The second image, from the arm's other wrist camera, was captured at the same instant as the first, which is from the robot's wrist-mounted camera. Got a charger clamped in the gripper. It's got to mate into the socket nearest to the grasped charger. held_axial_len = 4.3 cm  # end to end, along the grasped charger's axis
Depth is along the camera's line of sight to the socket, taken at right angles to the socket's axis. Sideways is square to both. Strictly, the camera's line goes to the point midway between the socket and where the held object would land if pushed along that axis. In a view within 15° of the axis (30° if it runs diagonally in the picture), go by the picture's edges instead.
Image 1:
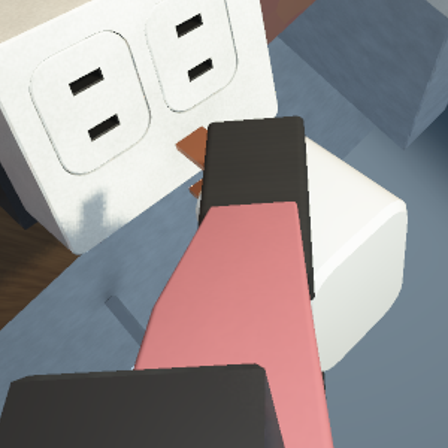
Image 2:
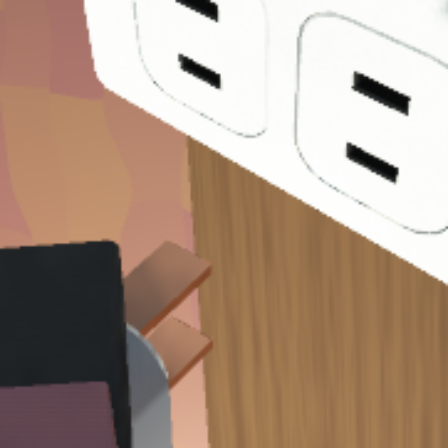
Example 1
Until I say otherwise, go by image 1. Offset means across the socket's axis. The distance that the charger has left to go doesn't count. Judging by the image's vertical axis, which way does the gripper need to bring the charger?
Down
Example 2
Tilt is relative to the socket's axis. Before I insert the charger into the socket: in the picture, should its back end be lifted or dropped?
Lifted
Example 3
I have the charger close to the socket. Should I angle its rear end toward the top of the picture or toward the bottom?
Top
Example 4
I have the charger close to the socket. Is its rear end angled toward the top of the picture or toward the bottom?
Bottom
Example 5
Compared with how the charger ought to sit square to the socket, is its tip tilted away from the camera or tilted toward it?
Toward it
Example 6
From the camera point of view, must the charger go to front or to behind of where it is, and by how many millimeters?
To front, 1.0 mm
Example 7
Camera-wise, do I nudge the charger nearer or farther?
nearer
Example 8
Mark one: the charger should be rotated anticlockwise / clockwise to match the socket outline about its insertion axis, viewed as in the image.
clockwise
